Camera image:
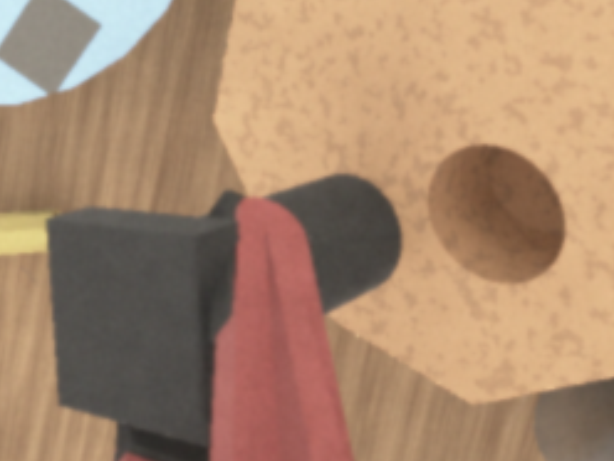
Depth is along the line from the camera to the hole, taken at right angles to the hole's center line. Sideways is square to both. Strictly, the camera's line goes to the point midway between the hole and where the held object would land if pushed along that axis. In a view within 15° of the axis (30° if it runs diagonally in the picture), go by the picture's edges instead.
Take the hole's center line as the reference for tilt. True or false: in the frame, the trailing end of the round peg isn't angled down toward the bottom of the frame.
True
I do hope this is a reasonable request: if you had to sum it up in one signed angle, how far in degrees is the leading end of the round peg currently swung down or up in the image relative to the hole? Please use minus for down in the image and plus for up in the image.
-5°
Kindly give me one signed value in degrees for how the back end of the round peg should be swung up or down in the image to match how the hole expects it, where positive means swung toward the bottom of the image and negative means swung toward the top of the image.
+5°
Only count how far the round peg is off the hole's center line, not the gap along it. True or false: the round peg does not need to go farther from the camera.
True
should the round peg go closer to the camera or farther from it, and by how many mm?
closer to the camera, 19 mm
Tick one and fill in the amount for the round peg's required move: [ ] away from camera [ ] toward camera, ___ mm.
Toward camera, 19 mm
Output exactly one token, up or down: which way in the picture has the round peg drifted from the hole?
up
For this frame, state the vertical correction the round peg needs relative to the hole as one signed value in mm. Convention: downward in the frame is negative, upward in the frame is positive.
-12 mm
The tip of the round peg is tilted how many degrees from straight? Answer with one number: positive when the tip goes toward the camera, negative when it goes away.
-6°
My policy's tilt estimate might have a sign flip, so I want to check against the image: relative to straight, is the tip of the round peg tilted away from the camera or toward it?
The tip is tilted away from the camera.
